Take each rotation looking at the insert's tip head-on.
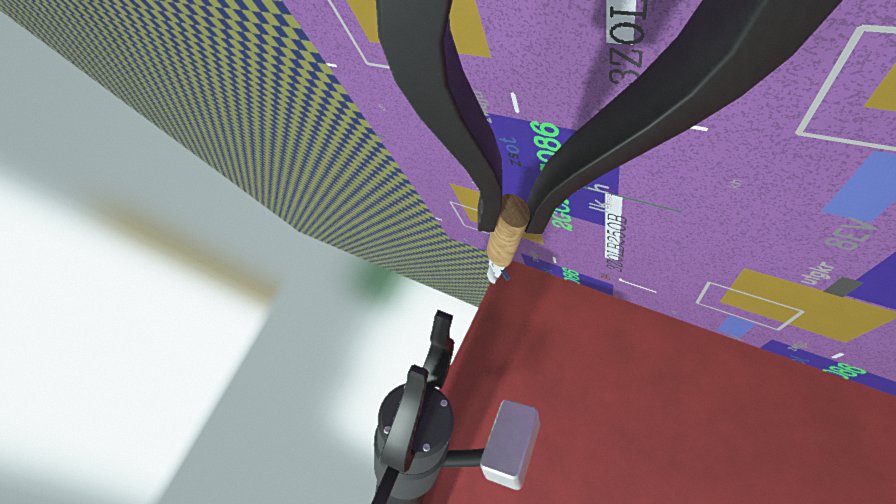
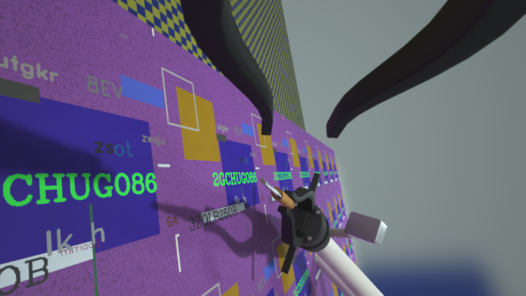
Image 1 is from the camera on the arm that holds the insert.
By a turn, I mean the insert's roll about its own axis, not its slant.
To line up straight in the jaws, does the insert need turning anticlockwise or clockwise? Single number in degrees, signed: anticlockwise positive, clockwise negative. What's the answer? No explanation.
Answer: 29
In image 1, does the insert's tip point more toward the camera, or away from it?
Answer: Away
